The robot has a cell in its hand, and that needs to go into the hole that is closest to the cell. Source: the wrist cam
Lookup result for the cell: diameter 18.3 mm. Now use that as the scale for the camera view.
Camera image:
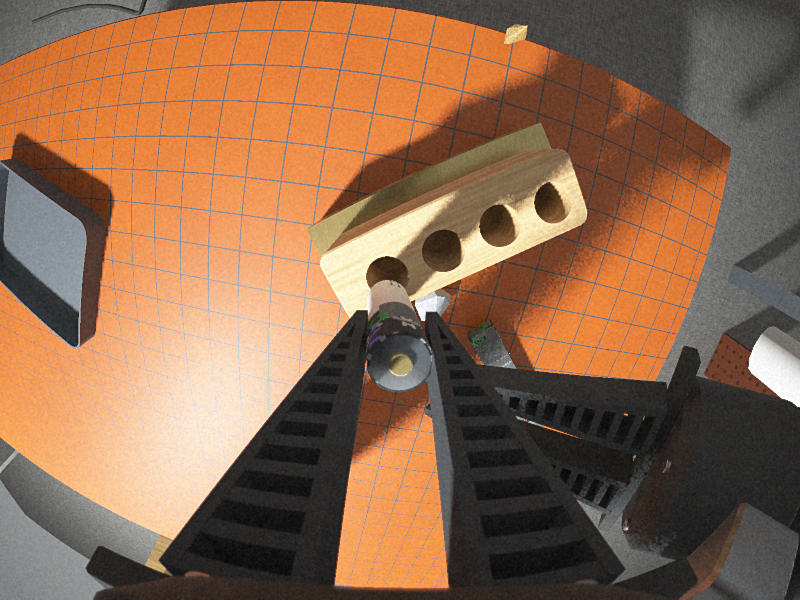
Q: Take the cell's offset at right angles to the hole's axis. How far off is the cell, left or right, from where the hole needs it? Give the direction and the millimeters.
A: 1.1 mm right

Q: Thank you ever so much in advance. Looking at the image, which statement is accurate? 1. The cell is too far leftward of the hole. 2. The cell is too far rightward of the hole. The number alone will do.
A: 2

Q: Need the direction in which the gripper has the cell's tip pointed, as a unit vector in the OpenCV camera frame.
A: [-0.09, -0.26, 0.96]

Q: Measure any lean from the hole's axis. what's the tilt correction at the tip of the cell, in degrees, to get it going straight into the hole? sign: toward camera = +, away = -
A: +7°

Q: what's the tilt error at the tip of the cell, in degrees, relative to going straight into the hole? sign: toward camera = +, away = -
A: -7°

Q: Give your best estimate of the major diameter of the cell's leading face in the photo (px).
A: 41 px

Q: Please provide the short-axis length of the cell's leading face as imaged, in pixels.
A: 39 px

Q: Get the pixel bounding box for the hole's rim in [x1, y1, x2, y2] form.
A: [365, 256, 408, 297]

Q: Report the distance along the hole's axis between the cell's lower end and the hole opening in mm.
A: 6.7 mm

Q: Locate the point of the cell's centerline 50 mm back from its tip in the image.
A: [396, 342]

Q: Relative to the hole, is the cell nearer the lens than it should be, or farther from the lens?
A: Farther

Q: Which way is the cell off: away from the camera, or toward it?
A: away

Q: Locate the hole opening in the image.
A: [387, 277]

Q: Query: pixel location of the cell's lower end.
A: [387, 300]

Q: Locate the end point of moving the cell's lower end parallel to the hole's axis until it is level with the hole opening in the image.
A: [387, 294]

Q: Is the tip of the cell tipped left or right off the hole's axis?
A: Left

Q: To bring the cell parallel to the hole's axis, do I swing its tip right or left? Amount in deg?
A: Right, 4°
